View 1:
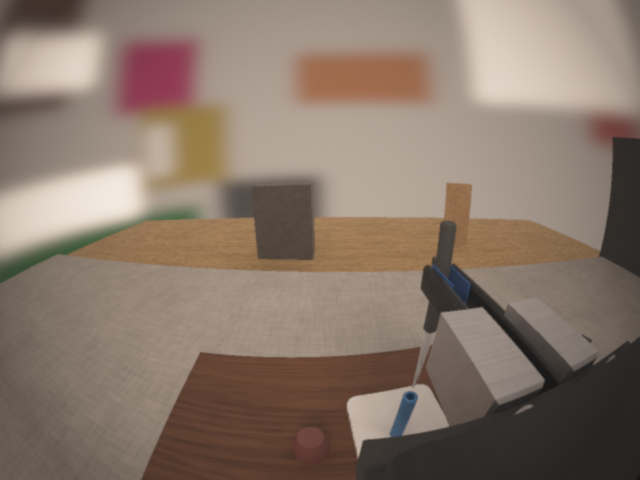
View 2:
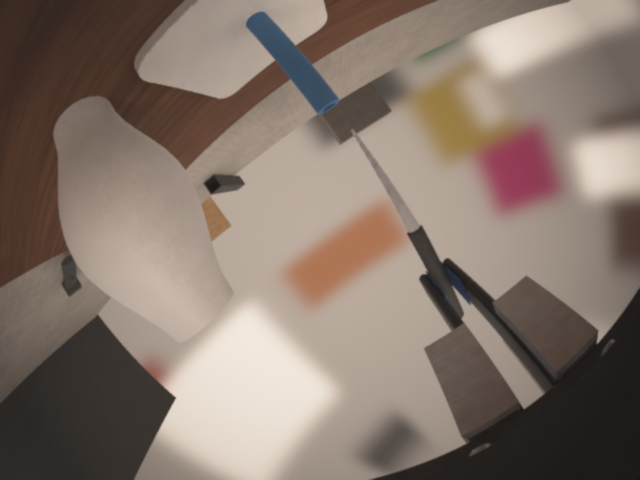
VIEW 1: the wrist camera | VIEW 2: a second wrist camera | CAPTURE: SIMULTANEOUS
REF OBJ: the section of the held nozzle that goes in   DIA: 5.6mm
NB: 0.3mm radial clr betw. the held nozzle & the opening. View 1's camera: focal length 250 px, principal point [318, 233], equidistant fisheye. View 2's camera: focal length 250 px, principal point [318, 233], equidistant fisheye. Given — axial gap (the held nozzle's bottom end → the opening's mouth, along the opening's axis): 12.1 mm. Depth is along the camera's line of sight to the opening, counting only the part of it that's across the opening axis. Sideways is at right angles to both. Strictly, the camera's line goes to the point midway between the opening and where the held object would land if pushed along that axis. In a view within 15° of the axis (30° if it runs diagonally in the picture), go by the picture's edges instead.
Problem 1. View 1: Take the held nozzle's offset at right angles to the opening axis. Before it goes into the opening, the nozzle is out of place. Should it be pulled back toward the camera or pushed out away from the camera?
Pushed out
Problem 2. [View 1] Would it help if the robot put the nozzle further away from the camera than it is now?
Yes
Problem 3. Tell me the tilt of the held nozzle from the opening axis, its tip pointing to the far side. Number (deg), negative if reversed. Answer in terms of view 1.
0
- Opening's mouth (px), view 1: [410, 396]
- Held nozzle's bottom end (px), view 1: [412, 387]
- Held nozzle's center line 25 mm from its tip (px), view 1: [421, 360]
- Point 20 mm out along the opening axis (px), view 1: [417, 377]
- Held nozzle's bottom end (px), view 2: [351, 129]
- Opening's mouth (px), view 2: [329, 107]
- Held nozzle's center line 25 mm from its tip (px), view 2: [387, 183]
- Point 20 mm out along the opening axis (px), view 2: [358, 149]
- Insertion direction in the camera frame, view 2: [-0.57, -0.79, -0.21]
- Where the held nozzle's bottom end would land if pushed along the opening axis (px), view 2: [332, 103]
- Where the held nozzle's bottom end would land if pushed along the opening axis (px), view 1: [408, 399]
